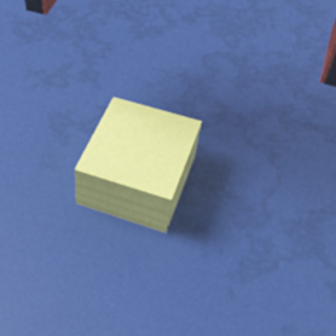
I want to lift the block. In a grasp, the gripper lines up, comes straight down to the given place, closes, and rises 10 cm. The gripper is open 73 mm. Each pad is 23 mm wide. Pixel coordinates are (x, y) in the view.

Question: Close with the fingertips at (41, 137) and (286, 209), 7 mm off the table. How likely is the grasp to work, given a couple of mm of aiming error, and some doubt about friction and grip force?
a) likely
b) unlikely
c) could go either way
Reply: a
